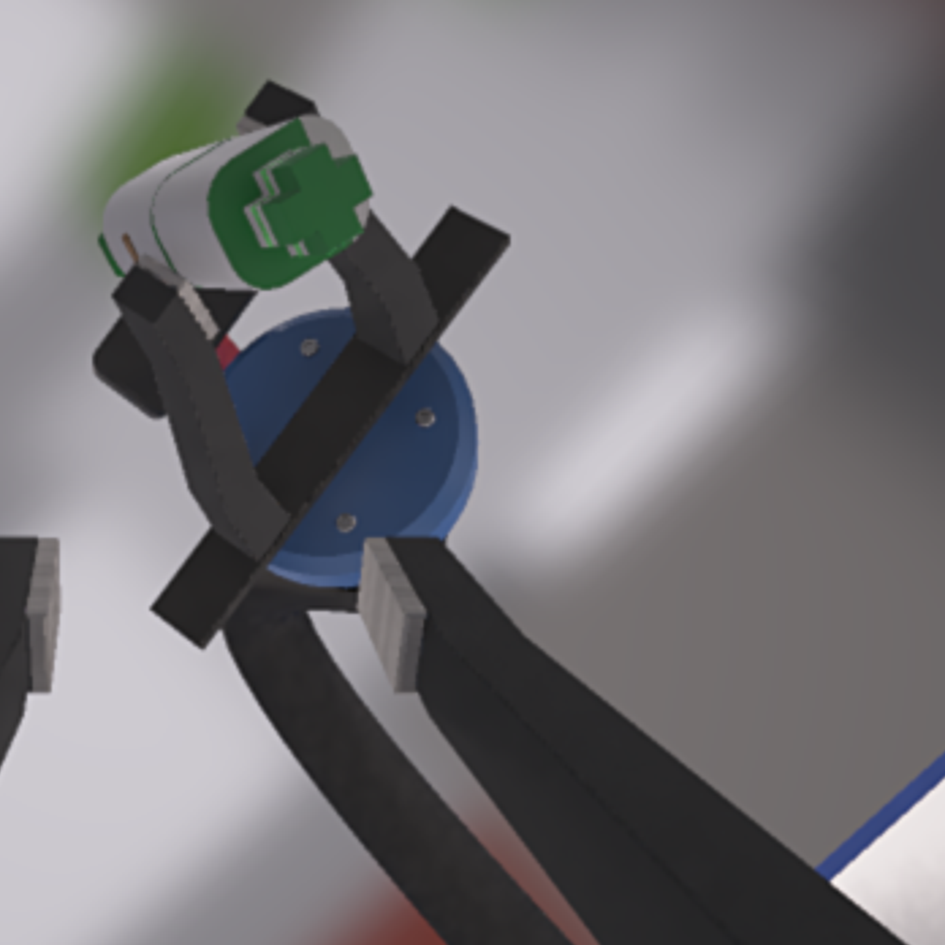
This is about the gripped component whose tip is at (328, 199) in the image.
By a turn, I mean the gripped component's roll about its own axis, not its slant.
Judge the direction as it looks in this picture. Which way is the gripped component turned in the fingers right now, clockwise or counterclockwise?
clockwise
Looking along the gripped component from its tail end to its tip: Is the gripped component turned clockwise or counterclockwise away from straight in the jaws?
counterclockwise
